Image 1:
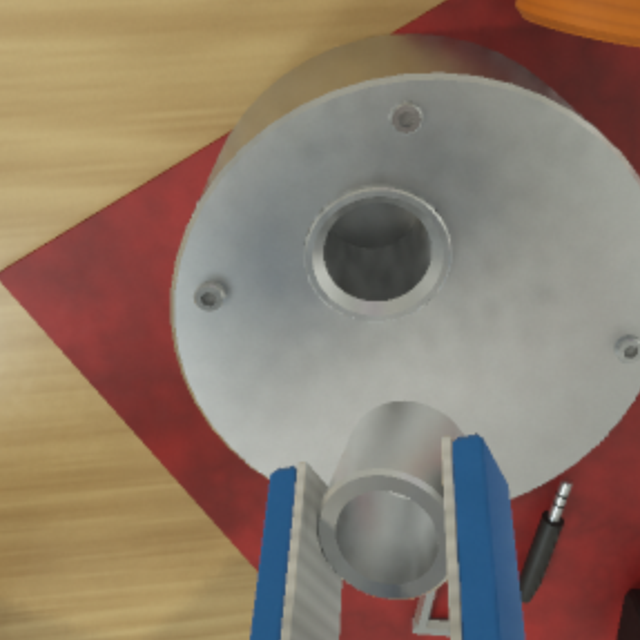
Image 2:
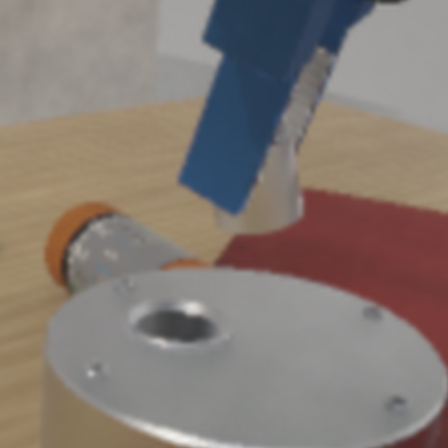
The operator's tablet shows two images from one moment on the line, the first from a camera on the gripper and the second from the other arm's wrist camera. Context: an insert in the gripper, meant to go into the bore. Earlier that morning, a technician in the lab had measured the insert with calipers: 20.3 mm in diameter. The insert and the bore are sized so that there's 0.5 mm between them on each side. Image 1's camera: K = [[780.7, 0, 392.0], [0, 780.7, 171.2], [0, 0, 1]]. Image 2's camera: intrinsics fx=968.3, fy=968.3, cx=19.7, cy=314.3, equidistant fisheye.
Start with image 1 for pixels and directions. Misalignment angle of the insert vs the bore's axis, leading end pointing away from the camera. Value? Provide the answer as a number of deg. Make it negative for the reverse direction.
+9
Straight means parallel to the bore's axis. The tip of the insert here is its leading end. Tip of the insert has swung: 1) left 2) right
2
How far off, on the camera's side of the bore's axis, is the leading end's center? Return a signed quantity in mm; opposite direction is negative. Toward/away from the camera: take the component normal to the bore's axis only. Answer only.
-20.0
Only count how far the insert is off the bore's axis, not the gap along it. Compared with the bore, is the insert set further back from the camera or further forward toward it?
Further back
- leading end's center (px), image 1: [409, 459]
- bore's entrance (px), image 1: [378, 257]
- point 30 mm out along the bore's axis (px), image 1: [388, 341]
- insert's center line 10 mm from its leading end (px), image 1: [398, 496]
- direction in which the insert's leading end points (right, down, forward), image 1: [0.18, -0.20, 0.96]
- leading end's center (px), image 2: [259, 215]
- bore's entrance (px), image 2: [178, 320]
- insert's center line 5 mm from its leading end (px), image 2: [256, 195]
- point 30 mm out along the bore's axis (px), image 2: [188, 206]
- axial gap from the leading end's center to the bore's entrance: 33.1 mm
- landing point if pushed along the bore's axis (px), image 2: [243, 346]
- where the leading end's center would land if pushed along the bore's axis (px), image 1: [394, 347]
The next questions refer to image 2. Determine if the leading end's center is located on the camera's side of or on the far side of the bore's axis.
camera's side
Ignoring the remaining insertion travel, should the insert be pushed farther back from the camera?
Yes.
